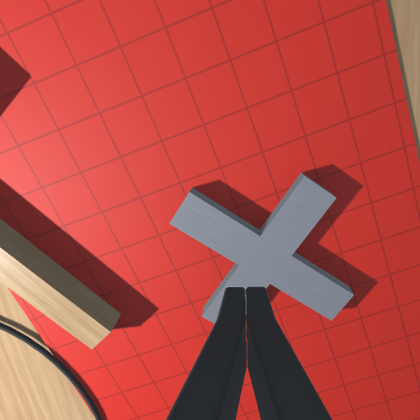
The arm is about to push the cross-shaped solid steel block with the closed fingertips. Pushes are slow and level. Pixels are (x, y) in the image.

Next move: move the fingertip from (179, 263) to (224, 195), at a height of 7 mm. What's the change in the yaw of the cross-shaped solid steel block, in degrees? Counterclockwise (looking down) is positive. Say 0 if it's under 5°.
-33
